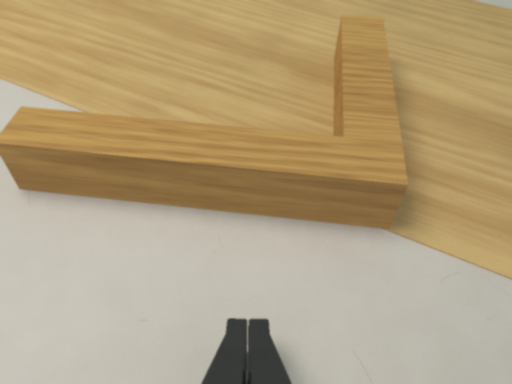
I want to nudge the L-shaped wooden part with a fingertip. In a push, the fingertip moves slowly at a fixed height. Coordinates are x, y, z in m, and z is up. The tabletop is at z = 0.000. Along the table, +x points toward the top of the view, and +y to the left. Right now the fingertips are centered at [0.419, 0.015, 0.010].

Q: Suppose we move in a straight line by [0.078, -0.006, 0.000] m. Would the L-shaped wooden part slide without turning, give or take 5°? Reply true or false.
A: true
